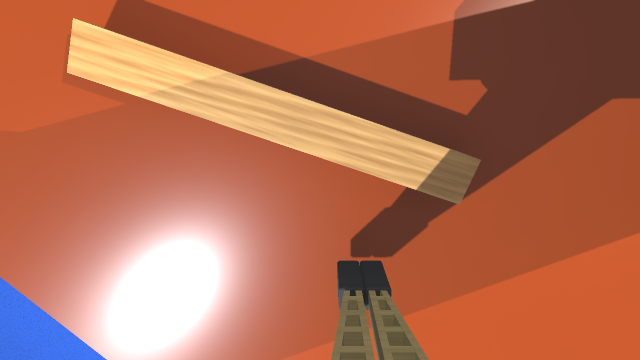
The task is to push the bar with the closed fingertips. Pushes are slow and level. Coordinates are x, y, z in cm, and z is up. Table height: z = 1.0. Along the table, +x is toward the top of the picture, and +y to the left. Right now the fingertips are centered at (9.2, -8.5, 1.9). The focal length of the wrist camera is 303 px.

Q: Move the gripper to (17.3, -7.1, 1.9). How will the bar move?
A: It slides, and turns counterclockwise by about 25° (seen from above).

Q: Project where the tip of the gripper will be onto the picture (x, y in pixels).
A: (329, 86)

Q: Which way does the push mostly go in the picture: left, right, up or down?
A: up
